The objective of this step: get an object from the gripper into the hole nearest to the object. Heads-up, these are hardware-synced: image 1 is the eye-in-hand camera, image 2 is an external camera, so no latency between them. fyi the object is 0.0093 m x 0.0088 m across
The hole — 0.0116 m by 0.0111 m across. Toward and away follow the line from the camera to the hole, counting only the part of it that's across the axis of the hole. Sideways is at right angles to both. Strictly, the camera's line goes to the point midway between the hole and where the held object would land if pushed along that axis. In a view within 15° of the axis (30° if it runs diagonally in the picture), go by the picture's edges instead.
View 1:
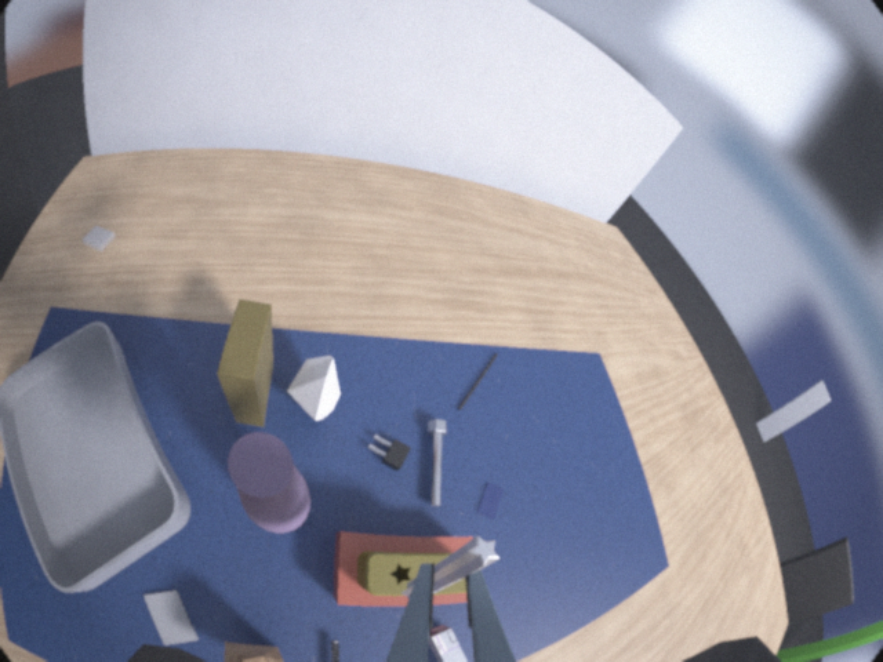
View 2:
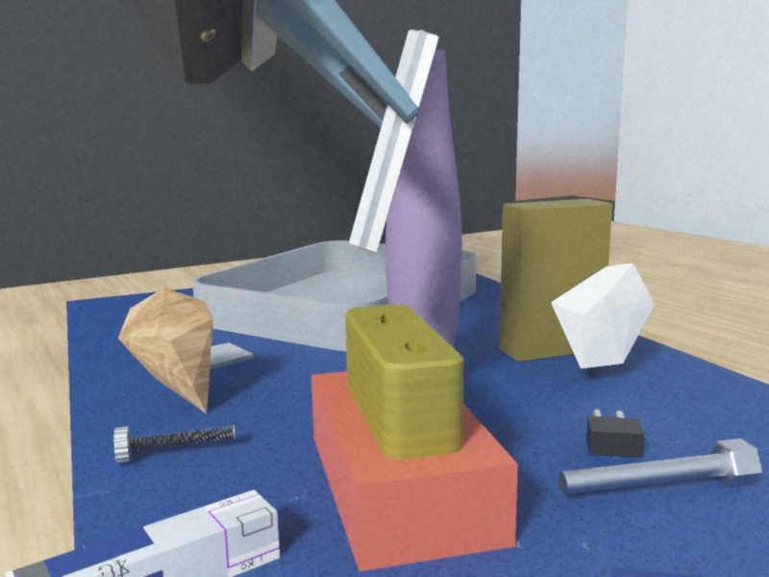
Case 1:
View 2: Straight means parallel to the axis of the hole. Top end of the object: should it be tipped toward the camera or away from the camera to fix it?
toward

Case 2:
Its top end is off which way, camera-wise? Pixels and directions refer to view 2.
Away from the camera.

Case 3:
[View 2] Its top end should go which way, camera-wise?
Toward the camera.

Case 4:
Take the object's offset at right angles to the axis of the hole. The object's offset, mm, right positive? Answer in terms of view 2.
-7 mm

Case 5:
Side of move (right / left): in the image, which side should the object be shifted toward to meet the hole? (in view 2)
Right

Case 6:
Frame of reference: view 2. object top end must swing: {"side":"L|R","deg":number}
{"side":"L","deg":17}

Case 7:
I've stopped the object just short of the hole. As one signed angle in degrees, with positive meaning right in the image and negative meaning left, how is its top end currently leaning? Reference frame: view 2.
17°

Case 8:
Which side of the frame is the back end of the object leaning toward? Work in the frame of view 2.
Right
